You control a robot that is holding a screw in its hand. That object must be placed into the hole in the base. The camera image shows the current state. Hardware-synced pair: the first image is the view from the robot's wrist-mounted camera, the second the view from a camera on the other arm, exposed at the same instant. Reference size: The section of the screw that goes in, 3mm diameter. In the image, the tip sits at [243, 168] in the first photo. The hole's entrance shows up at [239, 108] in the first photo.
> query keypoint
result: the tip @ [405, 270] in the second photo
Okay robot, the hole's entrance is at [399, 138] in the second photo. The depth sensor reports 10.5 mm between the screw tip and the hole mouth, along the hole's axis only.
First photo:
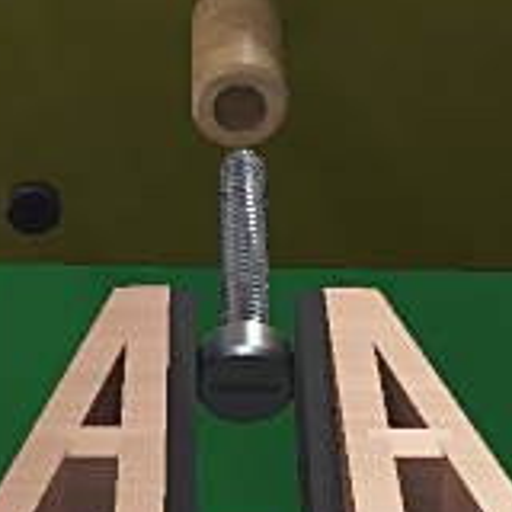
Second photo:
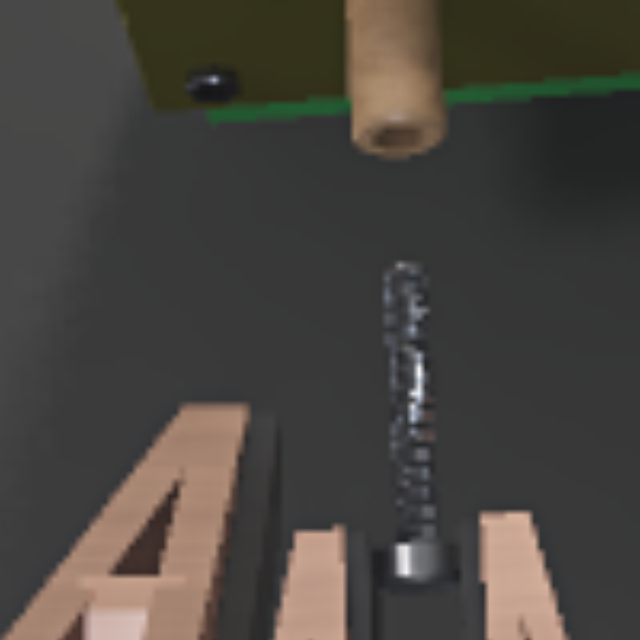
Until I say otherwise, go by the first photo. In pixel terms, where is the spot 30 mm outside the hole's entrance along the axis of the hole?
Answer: [248, 349]
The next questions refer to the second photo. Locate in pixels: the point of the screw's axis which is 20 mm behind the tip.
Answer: [419, 566]
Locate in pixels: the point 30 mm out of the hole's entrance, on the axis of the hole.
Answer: [419, 554]
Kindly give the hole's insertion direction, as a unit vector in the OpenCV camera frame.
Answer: [-0.09, -0.85, 0.52]
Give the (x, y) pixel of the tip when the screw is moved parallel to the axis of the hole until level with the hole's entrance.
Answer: [398, 131]
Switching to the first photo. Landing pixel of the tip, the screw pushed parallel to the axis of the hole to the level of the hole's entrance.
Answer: [240, 95]
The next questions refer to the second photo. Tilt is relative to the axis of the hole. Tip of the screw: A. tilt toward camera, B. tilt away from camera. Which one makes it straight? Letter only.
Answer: B
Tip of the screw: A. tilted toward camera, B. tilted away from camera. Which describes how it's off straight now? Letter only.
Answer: A
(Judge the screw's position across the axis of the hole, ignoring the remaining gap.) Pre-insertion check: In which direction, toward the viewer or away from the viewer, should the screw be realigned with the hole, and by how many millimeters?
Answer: Away from the viewer, 1.1 mm
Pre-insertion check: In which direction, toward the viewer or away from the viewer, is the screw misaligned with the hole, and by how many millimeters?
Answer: Toward the viewer, 1.1 mm
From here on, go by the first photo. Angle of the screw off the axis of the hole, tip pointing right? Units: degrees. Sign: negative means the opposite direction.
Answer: 1
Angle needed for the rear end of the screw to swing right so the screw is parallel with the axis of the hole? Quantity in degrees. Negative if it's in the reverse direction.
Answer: 1
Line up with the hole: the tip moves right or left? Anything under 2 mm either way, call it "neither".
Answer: neither
